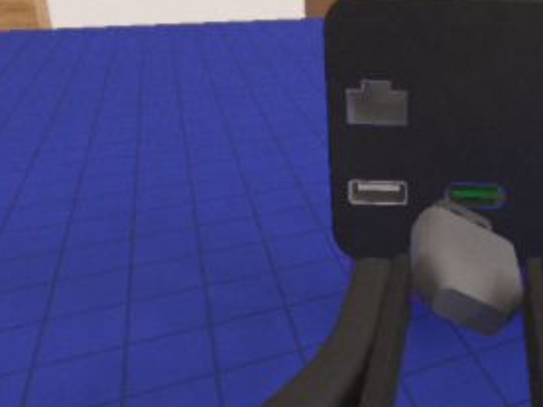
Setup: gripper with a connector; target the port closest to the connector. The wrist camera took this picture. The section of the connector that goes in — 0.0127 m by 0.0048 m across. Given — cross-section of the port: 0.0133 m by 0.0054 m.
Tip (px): (461, 218)
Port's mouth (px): (474, 195)
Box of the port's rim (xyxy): [446, 184, 503, 206]
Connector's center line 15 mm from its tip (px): (465, 260)
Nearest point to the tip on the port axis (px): (473, 241)
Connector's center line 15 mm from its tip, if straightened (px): (459, 259)
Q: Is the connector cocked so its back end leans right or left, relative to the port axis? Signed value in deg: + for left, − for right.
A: -4
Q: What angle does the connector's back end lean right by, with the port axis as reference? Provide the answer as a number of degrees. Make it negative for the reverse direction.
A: 4
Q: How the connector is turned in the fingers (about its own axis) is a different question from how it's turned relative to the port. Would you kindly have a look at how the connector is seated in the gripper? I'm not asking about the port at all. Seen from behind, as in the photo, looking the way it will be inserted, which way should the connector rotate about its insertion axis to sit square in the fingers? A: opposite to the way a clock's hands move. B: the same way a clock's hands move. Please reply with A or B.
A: A
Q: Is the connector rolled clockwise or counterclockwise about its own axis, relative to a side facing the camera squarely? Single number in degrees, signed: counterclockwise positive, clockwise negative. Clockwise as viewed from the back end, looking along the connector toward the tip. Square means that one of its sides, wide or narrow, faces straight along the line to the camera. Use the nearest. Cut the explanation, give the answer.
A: -35
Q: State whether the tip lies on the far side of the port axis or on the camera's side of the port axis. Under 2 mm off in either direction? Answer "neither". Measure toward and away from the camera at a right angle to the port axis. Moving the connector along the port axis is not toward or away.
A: Camera's side
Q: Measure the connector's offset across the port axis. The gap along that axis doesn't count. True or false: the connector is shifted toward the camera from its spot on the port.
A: True
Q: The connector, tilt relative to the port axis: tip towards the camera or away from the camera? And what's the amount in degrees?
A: 1° towards
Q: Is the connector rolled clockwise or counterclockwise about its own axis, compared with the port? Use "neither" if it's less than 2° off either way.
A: Clockwise
